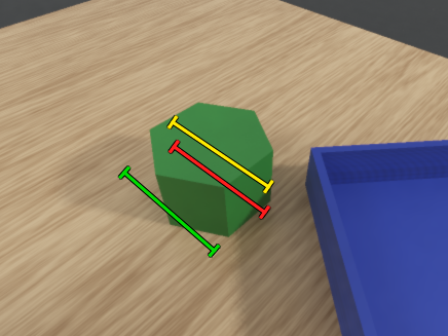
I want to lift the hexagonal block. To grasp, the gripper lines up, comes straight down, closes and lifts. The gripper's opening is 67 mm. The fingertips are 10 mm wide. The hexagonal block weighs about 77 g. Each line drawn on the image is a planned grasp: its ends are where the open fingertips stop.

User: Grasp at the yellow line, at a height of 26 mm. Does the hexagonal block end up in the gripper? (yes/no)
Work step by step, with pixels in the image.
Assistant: Open fingertips: (172, 122) and (268, 186)
Way in: clear.
The fingers overlap it by 11 mm from their tips.
Width at the pads: 51 mm
Once gripped, the pads press on it head-on.
Weight: about 77 g
Center of mass: (212, 166), 4 mm horizontally from the middle of where it's gripped
The pads can hold that.
Answer: yes
